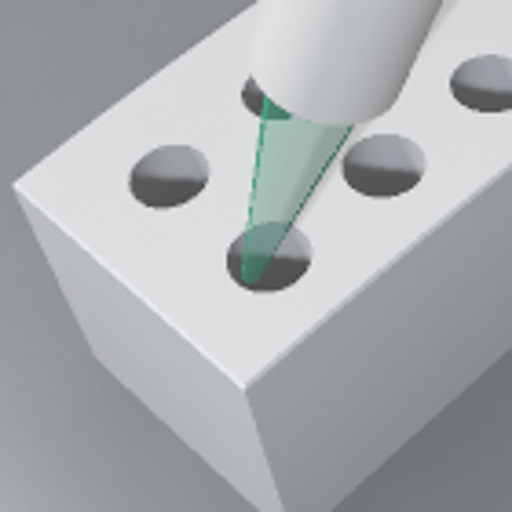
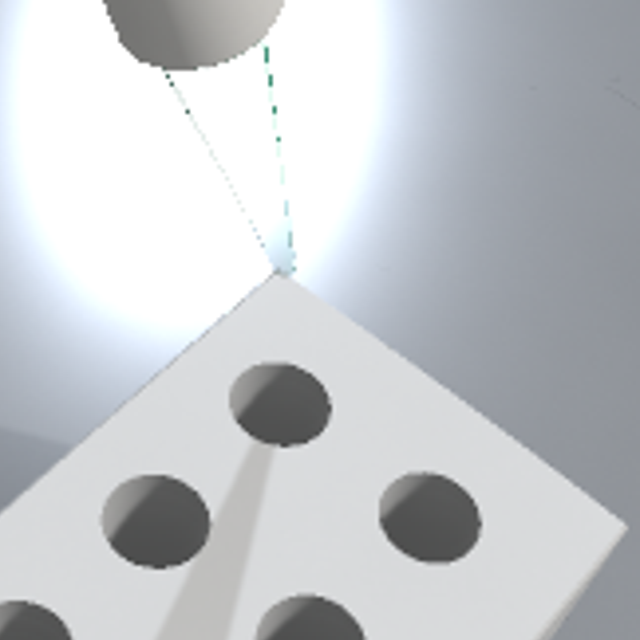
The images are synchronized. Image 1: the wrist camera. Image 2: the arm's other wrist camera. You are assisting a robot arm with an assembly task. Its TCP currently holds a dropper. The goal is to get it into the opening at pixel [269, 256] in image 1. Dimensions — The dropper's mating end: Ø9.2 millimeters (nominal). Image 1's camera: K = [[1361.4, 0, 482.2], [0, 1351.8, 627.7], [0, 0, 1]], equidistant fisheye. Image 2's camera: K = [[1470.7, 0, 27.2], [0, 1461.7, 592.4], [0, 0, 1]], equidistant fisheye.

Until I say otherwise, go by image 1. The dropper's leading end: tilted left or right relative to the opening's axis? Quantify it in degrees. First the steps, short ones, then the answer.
Leading end at [250, 275]
30 mm back along its center line: [319, 85]
If it were straight, that would be at [198, 79]
The difference has a component of 115.7 px right
At about 12.09 px/mm, that's 115.7 / 12.09 = 9.6 mm
Its top leans asin(9.6 / 30) = 19° that way, so its leading end points left
Answer: left, 19 degrees

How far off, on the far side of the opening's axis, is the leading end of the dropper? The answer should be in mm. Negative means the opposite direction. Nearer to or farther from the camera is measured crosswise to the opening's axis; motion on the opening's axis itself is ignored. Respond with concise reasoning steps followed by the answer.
Image 1: leading end at [250, 275], opening at [269, 256]
Image 2: leading end at [285, 269], opening at [280, 403]
Let g be the gap along the axis, d the offset away from image 1's camera, and s the offset to the right in image 1
s ≈ -2.4 mm
In image 1 it looks -1.4 mm out along the axis: 0.59 g + 0.81 d + 0.01 s = -1.4
In image 2 it looks 12.1 mm out along the axis: 0.59 g - 0.68 d - 0.44 s = 12.1
Solving: g = 9.1 mm, d = -8.3 mm
Answer: -8.3

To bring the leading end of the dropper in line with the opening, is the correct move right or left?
right
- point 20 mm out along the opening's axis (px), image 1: [242, 143]
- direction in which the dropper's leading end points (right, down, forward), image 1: [-0.33, 0.32, 0.89]
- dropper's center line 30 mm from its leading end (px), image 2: [207, 34]
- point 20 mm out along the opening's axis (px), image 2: [314, 265]
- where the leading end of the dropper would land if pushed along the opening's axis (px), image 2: [272, 330]
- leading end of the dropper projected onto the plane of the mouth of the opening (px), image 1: [262, 322]
